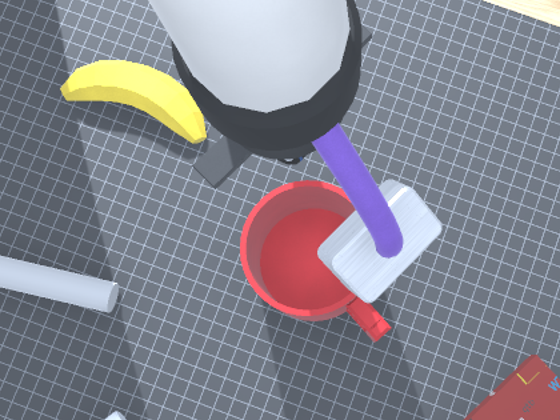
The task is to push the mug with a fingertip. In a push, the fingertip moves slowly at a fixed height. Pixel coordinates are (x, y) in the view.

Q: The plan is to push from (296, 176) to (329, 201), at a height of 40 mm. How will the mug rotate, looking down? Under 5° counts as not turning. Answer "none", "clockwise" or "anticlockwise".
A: clockwise
